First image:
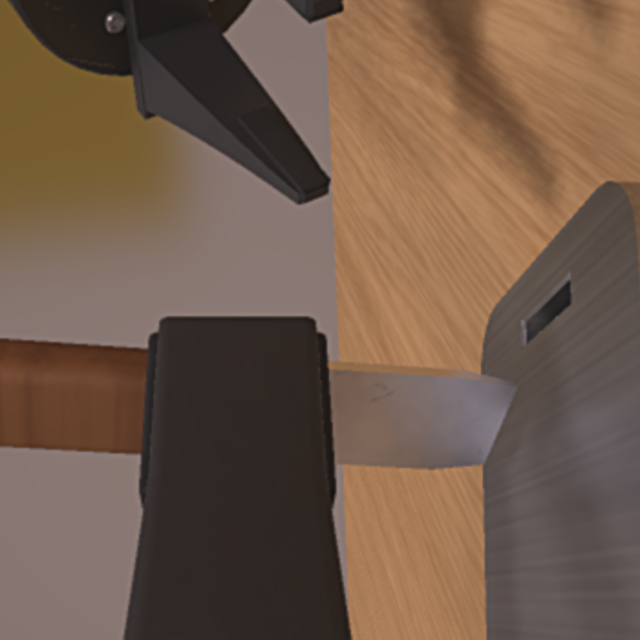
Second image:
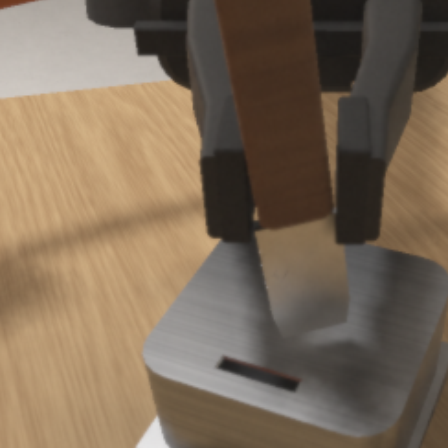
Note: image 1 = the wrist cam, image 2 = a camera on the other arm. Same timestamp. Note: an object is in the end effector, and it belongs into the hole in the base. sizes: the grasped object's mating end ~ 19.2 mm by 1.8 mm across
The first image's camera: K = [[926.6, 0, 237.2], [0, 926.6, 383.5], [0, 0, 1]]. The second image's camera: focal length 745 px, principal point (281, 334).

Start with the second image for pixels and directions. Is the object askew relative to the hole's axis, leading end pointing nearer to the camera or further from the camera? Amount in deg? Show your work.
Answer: Leading end at (314, 329)
50 mm back along its center line: (286, 152)
If it were straight, that would be at (313, 156)
The difference has a component of 7.2 px further from the camera
At about 2.73 px/mm, that's 7.2 / 2.73 = 2.6 mm
Its tail end leans asin(2.6 / 50) = 3° that way, so its leading end points nearer to the camera
Final answer: Nearer, 3°

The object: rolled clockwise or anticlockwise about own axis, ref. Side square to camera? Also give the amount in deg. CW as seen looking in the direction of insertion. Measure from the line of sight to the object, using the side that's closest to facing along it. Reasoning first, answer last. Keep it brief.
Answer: Across its leading end, its midline runs from (282, 337) to (346, 321)
Square to the camera, that would run from (281, 334) to (347, 323)
So it's rolled about 7° anticlockwise
Final answer: Anticlockwise, 7°

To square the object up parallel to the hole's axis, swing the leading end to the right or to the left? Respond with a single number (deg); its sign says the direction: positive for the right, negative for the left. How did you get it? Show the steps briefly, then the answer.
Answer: Leading end at (314, 329)
50 mm back along its center line: (286, 152)
If it were straight, that would be at (313, 156)
The difference has a component of 27.2 px to the left
At about 4.91 px/mm, that's 27.2 / 4.91 = 5.5 mm
Its tail end leans asin(5.5 / 50) = 6° that way, so its leading end points to the right
Final answer: -6

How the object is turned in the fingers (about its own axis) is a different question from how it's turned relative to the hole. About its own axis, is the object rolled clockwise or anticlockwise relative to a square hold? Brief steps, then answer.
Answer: Across its leading end, its midline runs from (282, 337) to (346, 321)
Square in the fingers, that would run from (281, 331) to (347, 326)
So it's rolled about 14° anticlockwise
Final answer: Anticlockwise

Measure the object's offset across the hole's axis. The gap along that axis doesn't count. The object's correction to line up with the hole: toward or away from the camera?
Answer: Toward

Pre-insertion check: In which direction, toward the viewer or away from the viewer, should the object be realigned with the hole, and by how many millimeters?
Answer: Toward the viewer, 10.0 mm

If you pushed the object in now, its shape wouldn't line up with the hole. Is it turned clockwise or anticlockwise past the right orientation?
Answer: It's turned anticlockwise past it.

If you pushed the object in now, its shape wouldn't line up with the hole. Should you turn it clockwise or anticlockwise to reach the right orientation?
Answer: Turn it clockwise.

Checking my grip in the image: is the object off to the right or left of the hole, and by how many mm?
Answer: Right, 14.5 mm
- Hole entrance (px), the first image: (544, 312)
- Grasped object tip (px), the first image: (499, 425)
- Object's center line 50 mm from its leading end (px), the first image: (168, 404)
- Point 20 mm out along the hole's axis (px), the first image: (406, 307)
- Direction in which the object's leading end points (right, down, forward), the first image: [0.99, 0.07, 0.11]
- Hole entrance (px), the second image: (258, 373)
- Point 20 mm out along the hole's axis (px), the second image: (253, 315)
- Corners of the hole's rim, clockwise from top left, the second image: (223, 357), (300, 380), (294, 390), (216, 366)
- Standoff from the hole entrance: 4.5 mm
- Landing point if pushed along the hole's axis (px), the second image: (314, 341)
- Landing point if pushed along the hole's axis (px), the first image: (528, 426)

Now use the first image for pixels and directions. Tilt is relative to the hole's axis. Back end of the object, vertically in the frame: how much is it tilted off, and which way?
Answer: 2°, up
